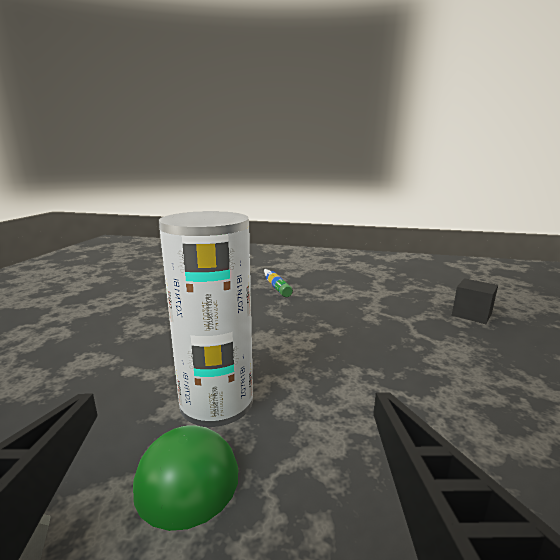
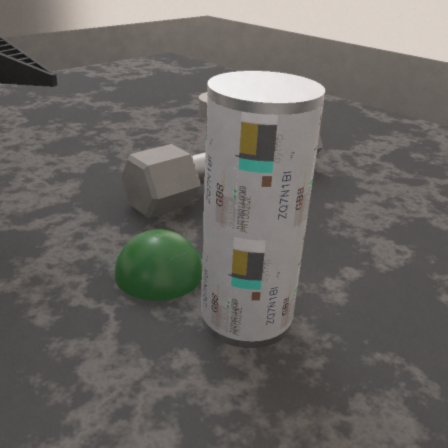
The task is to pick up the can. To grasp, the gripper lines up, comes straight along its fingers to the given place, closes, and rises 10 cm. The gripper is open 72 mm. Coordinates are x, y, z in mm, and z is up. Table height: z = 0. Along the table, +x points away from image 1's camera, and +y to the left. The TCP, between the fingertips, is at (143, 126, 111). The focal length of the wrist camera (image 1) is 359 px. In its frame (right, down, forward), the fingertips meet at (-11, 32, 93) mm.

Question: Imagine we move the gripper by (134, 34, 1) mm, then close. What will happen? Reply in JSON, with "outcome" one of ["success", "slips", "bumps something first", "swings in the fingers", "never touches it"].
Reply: {"outcome": "success"}
